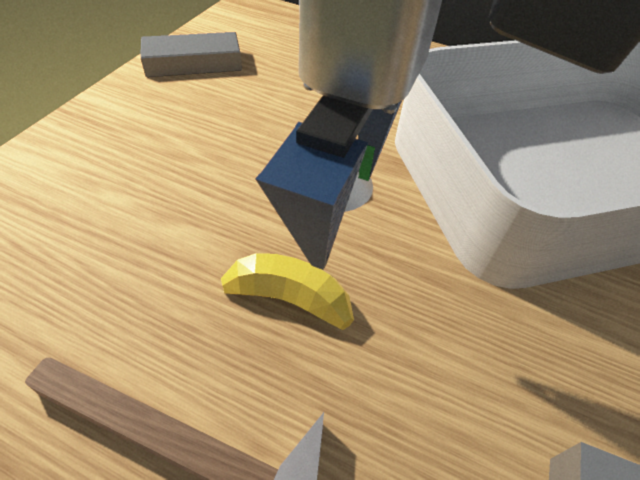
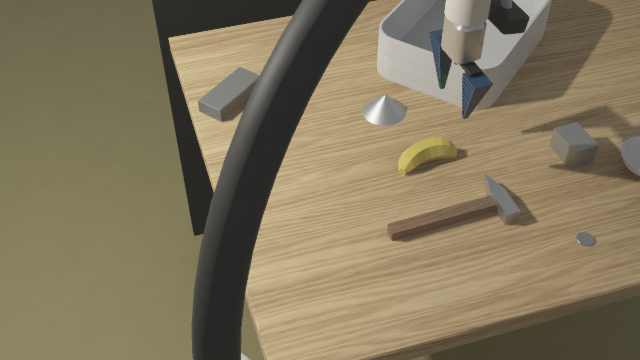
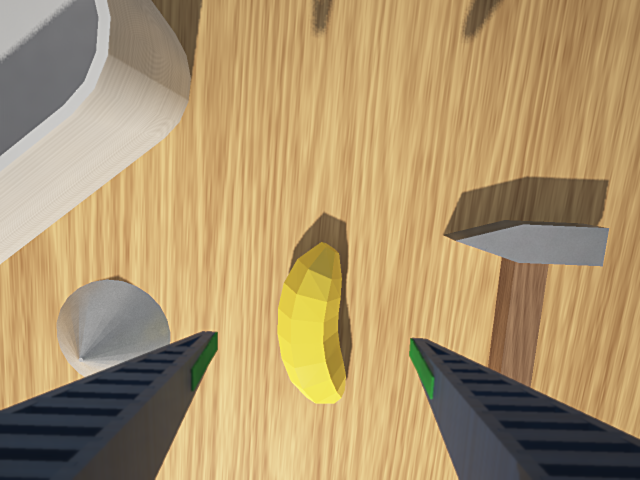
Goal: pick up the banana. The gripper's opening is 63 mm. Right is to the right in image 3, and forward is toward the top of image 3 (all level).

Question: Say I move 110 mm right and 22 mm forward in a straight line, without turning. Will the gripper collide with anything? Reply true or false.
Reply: false
